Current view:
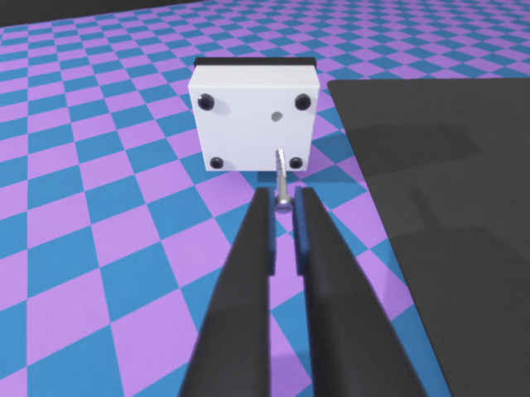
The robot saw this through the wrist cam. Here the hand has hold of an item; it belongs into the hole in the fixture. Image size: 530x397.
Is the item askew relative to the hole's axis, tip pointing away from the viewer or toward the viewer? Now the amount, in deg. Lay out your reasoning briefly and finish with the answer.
If it were straight, the item would be seen about 38° from end-on
It's seen about 39° from end-on
Its back end leans 39 - 38 = 1° away from the viewer, so its tip points toward the viewer
Answer: Toward, 1°

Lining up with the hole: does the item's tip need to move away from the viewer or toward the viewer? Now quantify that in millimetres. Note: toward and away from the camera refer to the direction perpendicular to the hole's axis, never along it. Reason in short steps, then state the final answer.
Tip at (279, 151), hole at (277, 117)
Gap along the axis ≈ 16.8 mm
Pushed straight in, it lands at (277, 124)
Its miss has a component of 7.7 px away from the viewer
Scale that way ≈ 2.34 px/mm
Offset = 7.7 / 2.34 = 3.3 mm
Answer: Toward, 3.3 mm
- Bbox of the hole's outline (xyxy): [271, 111, 282, 122]
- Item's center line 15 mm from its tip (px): (282, 183)
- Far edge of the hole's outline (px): (277, 122)
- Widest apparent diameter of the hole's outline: 12 px
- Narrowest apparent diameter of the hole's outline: 10 px
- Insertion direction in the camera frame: [0.00, -0.74, 0.67]
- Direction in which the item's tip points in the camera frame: [-0.01, -0.75, 0.66]
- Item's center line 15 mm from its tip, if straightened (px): (281, 182)
